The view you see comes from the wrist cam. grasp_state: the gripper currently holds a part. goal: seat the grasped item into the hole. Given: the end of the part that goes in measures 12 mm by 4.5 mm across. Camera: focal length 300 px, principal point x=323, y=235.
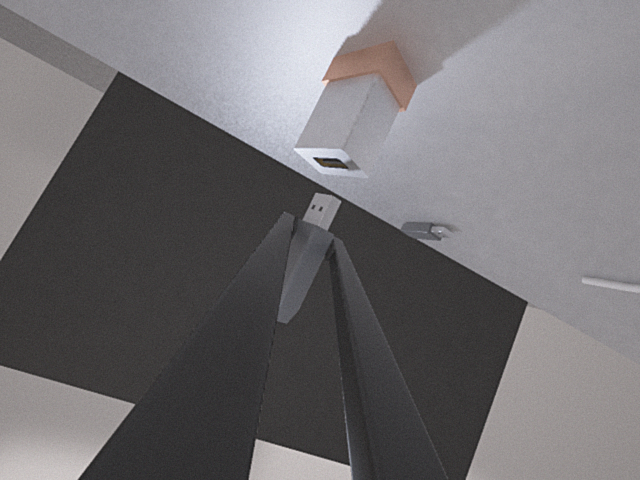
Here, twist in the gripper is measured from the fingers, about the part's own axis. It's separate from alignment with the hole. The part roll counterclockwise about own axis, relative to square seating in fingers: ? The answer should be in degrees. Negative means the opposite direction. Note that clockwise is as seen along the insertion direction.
-23

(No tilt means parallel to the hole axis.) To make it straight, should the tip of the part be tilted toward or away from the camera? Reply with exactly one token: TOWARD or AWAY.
AWAY

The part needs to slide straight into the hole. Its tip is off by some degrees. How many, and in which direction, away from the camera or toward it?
5 degrees, toward the camera.

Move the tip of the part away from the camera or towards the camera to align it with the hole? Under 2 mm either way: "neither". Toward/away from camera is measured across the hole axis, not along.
Towards

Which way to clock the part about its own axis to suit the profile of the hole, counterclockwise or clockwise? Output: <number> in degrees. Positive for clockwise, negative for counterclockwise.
+11

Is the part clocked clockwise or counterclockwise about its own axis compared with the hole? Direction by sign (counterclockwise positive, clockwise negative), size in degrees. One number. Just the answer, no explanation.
+11
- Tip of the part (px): x=328, y=196
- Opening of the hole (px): x=330, y=162
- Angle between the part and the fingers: 69°
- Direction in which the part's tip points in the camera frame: [0.43, -0.90, 0.05]
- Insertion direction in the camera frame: [0.42, -0.90, 0.14]
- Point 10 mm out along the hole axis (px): x=318, y=187

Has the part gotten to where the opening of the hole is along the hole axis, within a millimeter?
No
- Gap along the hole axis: 10.1 mm
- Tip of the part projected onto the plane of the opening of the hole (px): x=339, y=173
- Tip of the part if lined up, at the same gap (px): x=318, y=187
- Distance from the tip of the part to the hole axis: 6.9 mm
